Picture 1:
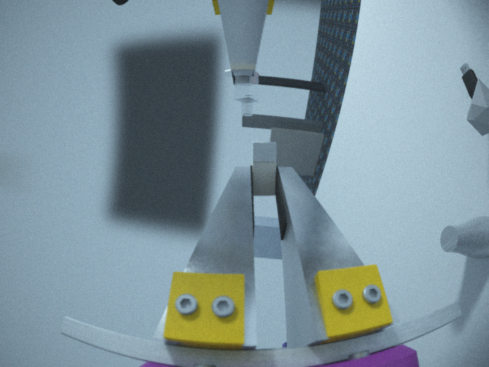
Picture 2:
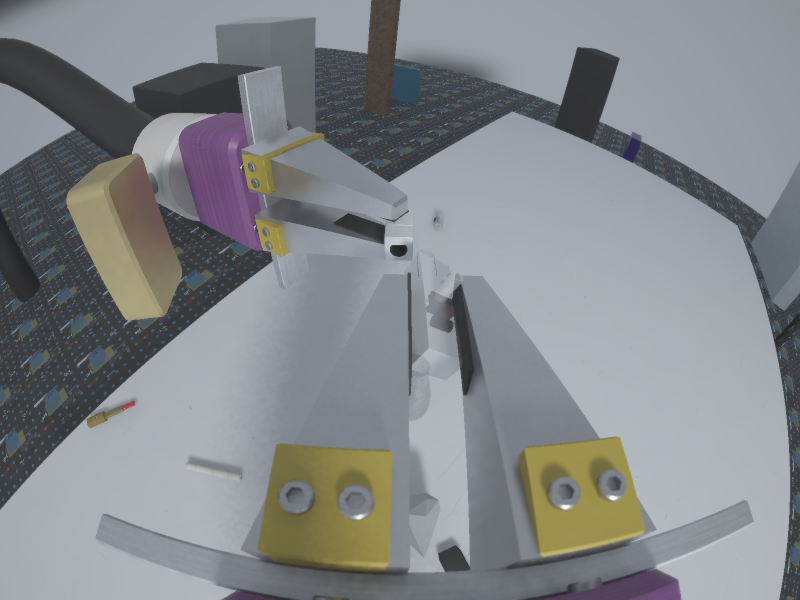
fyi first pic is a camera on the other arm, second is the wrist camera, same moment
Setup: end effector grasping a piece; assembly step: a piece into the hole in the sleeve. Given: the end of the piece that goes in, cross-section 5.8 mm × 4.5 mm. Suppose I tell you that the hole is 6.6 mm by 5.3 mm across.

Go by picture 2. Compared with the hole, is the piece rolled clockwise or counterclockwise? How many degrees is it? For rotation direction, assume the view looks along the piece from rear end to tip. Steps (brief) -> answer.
Across its tip, its midline runs from (417, 250) to (432, 257)
Matched to the hole, that would run from (416, 254) to (433, 254)
So it's rolled about 30° clockwise
Answer: 30 deg clockwise
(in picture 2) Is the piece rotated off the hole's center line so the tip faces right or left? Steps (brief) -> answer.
Tip at (424, 254)
30 mm back along its center line: (433, 320)
If it were straight, that would be at (429, 320)
The difference has a component of 3.8 px right
At about 3.75 px/mm, that's 3.8 / 3.75 = 1.0 mm
Its rear end leans asin(1.0 / 30) = 2° that way, so its tip points left
Answer: Left
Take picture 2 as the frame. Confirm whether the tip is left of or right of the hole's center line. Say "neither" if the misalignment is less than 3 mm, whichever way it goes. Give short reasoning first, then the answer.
Tip at (424, 254), hole at (398, 249)
Gap along the axis ≈ 13.3 mm
Pushed straight in, it lands at (423, 232)
Its miss has a component of 25.1 px right
Scale that way ≈ 2.77 px/mm
Offset = 25.1 / 2.77 = 9.1 mm
Answer: Right
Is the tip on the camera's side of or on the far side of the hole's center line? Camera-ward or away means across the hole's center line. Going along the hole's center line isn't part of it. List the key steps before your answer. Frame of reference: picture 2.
Picture 2: tip at (424, 254), hole at (398, 249)
Picture 1: tip at (246, 115), hole at (263, 141)
Let g be the gap along the axis, d the offset away from picture 2's camera, and s the offset to the right in picture 2
s ≈ 9.1 mm
In picture 2 it looks 1.2 mm out along the axis: 0.57 g + 0.82 d - 0.05 s = 1.2
In picture 1 it looks 13.2 mm out along the axis: 1.0 g - 0.01 s = 13.2
Solving: g = 13.3 mm, d = -7.2 mm
Answer: Camera's side
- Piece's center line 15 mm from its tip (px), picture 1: (247, 86)
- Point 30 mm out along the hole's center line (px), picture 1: (263, 78)
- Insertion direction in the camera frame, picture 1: [0.00, 0.98, 0.17]
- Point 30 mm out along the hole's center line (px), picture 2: (397, 305)
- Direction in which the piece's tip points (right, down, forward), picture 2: [-0.02, -0.68, 0.73]
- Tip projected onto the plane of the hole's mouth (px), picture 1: (246, 142)
